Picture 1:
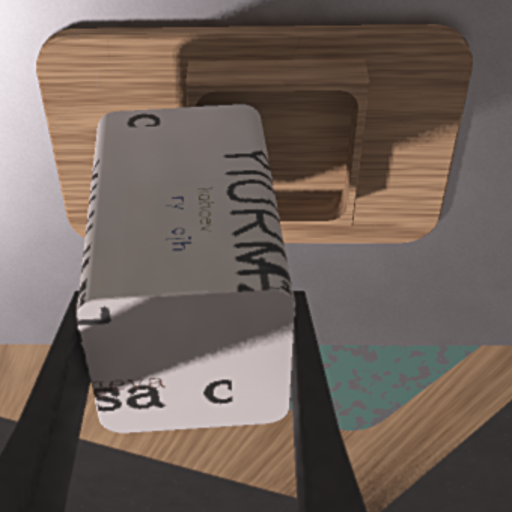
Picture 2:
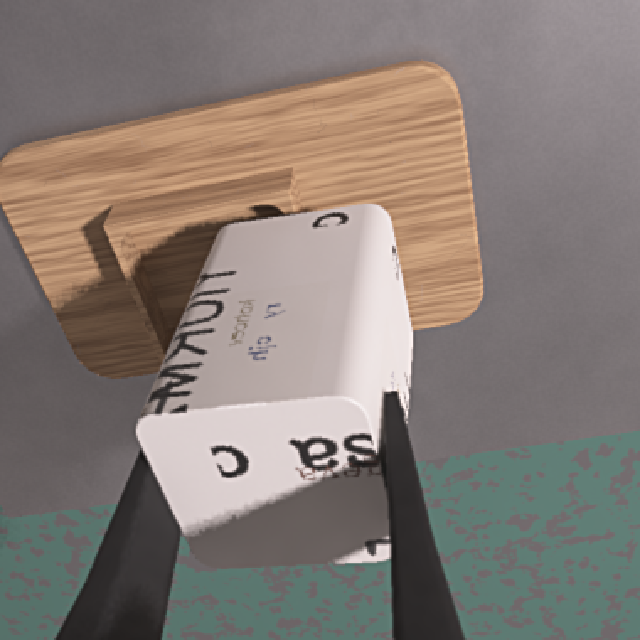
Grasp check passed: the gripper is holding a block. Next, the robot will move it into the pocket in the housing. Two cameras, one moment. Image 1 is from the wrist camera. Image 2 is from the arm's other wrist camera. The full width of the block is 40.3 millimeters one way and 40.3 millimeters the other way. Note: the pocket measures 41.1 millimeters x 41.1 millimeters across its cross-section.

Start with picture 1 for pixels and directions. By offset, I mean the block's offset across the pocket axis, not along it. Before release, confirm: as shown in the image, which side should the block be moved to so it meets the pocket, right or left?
Right
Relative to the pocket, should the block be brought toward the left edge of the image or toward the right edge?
It should be brought toward the right edge.
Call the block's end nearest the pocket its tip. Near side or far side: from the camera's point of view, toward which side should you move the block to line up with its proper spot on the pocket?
Near side
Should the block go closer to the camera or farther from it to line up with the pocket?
Closer
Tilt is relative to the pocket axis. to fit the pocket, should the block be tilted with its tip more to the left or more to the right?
right
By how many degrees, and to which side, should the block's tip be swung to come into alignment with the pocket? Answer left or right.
5 degrees, right
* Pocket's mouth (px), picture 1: (275, 160)
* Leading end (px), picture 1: (183, 176)
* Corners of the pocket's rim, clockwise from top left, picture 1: (194, 91), (360, 90), (346, 221), (201, 221)
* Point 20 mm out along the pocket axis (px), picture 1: (277, 206)
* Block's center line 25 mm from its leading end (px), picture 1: (185, 237)
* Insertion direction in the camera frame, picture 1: [0.02, -0.69, 0.73]
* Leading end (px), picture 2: (317, 290)
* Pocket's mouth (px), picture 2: (223, 291)
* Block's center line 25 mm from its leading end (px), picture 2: (303, 354)
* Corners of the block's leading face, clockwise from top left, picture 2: (211, 226), (387, 199), (415, 350), (258, 367)
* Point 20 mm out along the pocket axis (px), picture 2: (212, 338)
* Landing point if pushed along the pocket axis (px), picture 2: (318, 275)
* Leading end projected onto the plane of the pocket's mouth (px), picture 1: (185, 160)
